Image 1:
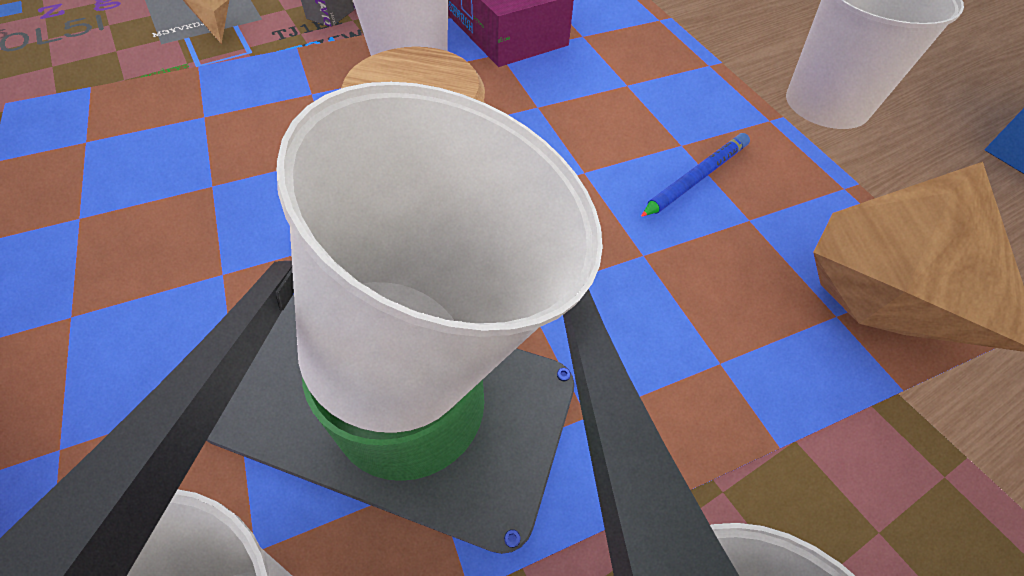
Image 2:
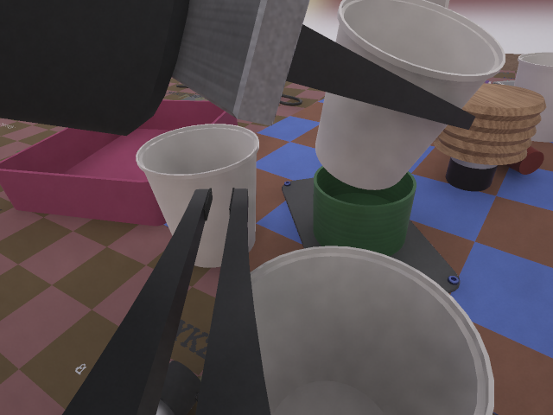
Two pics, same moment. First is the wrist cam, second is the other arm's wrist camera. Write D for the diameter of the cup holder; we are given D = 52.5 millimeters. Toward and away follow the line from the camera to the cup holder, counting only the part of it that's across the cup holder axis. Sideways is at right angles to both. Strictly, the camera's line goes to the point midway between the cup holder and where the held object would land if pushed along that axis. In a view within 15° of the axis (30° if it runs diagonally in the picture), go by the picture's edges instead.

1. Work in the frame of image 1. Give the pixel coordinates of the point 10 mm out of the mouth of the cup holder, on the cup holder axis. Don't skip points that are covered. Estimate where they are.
(387, 342)
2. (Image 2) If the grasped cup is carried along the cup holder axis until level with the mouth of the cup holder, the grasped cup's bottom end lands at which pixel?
(357, 184)
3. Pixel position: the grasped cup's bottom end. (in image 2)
(359, 154)
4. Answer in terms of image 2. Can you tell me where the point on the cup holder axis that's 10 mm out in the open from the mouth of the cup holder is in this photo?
(365, 163)
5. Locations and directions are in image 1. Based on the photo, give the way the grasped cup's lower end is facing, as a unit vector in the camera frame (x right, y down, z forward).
[-0.38, 0.57, 0.73]
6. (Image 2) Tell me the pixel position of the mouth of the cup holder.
(363, 179)
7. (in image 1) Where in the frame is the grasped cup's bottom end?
(388, 350)
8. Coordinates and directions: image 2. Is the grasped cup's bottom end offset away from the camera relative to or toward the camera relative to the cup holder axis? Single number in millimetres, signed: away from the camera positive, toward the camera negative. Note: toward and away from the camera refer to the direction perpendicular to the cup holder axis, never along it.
-6.9
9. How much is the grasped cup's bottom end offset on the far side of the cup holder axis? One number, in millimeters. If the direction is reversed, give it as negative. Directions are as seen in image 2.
-6.9
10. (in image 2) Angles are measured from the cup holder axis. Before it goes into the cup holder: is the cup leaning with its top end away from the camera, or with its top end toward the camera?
toward
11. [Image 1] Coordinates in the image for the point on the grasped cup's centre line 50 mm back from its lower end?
(437, 235)
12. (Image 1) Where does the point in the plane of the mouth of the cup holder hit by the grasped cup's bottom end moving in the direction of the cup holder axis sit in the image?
(399, 378)
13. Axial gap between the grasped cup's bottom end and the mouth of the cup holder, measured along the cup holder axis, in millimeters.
17.9 mm
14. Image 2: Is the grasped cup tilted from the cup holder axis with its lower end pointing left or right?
left
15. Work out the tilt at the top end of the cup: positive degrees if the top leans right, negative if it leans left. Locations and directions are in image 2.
+16°
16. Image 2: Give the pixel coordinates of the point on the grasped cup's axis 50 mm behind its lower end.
(404, 63)
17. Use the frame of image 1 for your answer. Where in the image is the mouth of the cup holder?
(392, 357)
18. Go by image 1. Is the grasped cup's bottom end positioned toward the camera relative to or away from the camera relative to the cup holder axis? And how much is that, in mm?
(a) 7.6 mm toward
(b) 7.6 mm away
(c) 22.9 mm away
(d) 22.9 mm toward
a
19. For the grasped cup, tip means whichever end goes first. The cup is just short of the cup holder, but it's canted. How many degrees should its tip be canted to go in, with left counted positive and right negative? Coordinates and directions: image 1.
-20°
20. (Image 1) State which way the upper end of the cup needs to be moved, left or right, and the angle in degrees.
Left, 20 degrees
